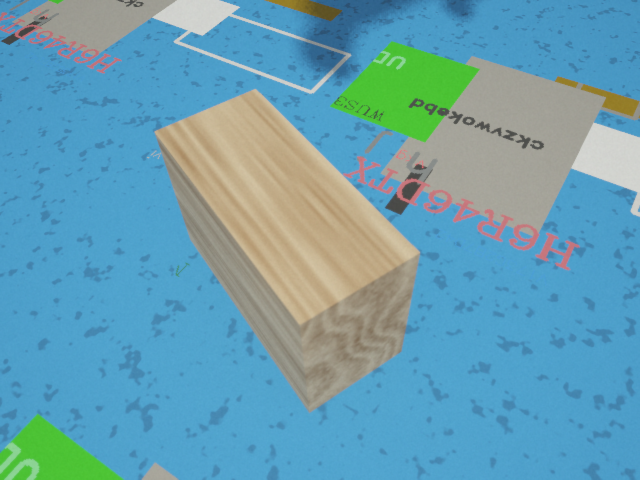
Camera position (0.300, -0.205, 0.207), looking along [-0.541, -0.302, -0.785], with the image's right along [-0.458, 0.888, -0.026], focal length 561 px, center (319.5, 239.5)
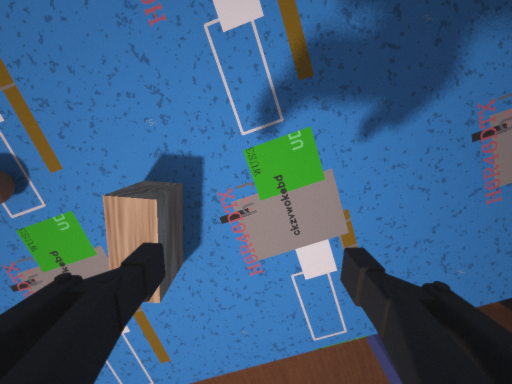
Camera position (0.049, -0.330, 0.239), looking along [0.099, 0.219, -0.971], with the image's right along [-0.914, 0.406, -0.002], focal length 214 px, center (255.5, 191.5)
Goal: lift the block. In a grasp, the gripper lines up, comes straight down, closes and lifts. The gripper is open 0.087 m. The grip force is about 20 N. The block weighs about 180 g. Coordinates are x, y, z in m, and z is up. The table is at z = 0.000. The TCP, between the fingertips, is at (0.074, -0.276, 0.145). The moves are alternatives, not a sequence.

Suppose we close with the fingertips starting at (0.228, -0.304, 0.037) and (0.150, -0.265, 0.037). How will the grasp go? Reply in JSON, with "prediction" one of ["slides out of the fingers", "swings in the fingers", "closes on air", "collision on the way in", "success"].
{"prediction": "success"}

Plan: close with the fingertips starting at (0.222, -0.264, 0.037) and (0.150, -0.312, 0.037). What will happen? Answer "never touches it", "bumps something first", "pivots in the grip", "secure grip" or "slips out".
bumps something first

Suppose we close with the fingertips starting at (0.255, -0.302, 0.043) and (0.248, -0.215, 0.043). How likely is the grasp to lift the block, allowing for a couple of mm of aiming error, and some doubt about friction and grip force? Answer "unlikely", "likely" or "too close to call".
unlikely

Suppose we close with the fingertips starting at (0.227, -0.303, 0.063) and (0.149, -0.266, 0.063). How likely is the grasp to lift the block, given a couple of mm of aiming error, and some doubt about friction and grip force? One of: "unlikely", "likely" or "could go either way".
likely

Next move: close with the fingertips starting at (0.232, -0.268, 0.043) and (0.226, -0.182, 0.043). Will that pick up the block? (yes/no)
no

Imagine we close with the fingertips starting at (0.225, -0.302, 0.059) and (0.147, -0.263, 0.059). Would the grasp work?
Yes
